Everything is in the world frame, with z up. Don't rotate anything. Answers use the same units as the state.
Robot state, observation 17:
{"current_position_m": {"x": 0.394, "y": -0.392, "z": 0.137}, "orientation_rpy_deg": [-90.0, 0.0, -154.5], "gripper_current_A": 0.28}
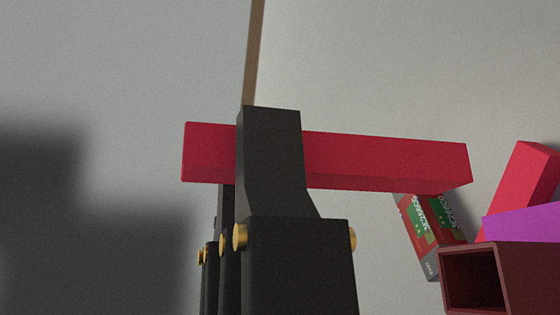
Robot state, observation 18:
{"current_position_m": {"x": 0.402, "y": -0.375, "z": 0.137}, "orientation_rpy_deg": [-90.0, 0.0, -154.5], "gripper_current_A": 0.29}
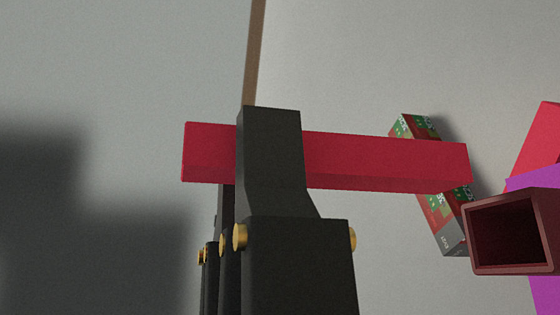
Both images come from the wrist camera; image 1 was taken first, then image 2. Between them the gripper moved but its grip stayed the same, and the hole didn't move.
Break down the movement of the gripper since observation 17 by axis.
{"x": 0.008, "y": 0.017, "z": 0.000}
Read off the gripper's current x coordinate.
0.402
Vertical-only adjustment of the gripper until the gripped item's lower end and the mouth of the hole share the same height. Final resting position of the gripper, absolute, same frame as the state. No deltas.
{"x": 0.402, "y": -0.375, "z": 0.125}
